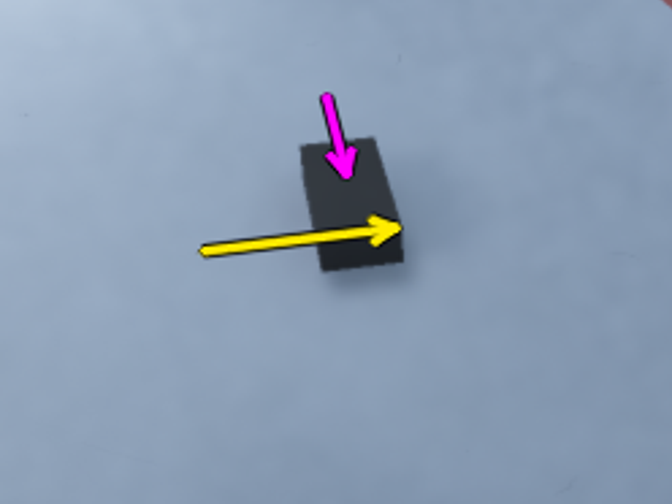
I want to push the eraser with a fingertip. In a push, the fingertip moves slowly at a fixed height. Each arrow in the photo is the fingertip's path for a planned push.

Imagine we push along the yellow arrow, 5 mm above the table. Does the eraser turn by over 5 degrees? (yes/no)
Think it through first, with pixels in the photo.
The push goes from [204, 251] to [395, 228].
In the photo, it goes mostly right.
The center of mass is at [349, 201].
The push's line passes below the center of mass.
Pushing right, below the center of mass, turns it counterclockwise.
Answer: yes
